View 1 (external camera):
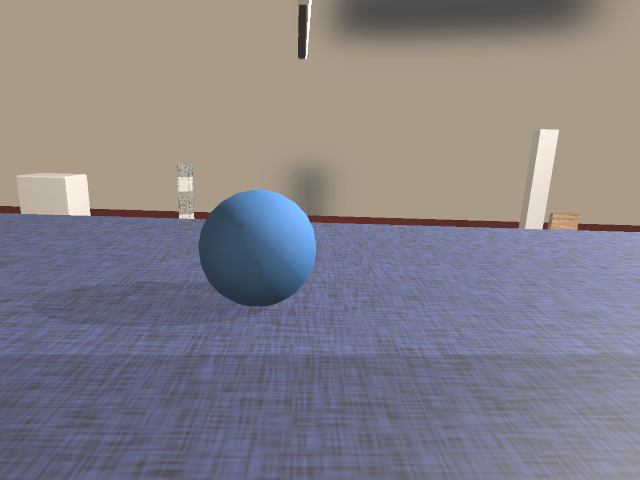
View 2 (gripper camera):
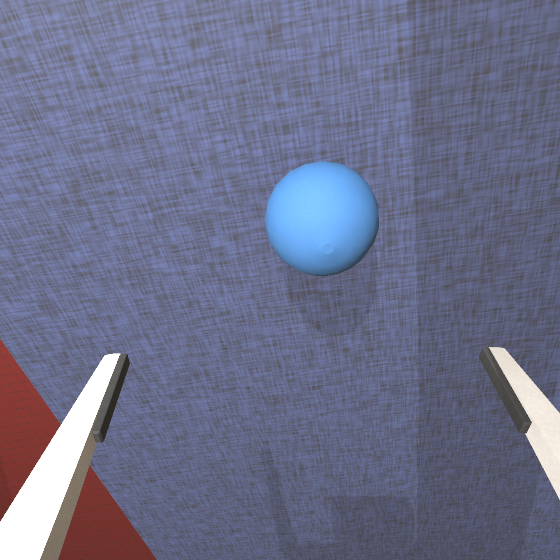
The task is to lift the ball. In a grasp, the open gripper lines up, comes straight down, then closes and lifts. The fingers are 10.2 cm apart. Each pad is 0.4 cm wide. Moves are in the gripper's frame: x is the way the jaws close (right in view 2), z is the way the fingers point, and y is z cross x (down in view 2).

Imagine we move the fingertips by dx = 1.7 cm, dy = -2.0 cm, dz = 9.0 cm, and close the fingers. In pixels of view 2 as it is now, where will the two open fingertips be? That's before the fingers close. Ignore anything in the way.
[211, 172] and [450, 169]

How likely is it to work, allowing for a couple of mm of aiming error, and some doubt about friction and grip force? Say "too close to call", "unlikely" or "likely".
unlikely

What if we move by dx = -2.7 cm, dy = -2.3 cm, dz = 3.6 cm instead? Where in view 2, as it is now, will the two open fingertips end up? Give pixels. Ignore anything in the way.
[60, 228] and [374, 225]

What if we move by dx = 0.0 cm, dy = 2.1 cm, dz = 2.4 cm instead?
[156, 351] and [439, 346]

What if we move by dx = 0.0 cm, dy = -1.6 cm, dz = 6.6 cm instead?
[163, 207] and [425, 204]

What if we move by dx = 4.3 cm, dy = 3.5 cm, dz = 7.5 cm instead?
[273, 294] and [489, 291]
